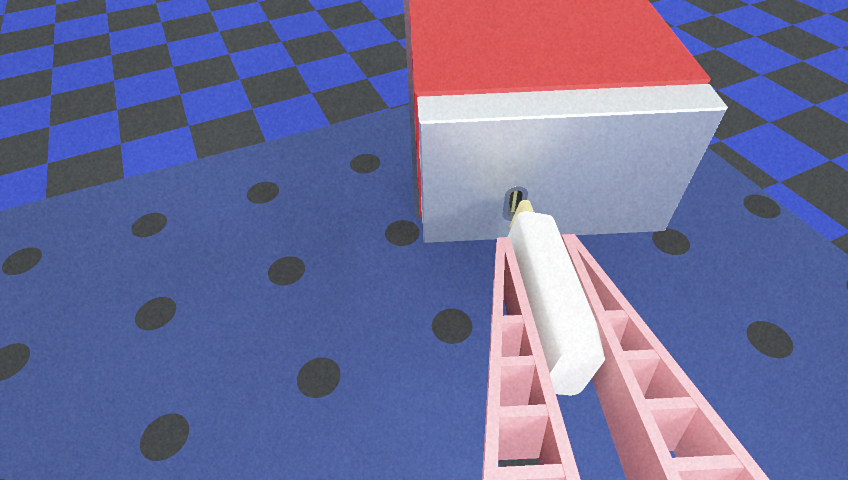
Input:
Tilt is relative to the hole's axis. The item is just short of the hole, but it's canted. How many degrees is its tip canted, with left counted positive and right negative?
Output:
+3°
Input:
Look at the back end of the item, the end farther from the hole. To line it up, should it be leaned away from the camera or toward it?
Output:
Away
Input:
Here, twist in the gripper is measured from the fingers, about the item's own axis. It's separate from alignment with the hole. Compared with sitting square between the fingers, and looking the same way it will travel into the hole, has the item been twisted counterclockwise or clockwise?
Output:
clockwise
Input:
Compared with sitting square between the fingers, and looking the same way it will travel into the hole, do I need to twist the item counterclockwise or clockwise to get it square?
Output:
counterclockwise
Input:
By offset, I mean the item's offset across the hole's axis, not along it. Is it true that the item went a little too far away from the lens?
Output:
No
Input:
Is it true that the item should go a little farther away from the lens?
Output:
Yes
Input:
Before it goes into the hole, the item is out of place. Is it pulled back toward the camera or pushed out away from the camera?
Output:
Pulled back
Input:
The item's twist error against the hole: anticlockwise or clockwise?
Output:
The twist error is clockwise.
